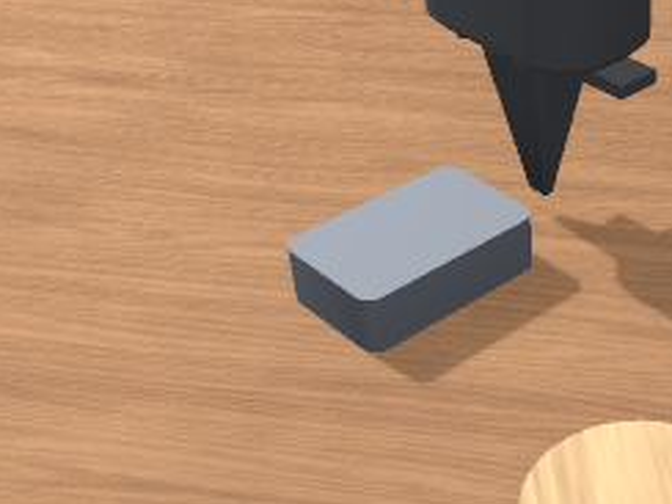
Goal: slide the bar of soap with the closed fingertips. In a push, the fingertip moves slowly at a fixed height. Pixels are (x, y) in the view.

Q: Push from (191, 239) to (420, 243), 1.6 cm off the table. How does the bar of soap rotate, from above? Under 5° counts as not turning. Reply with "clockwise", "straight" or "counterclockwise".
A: counterclockwise
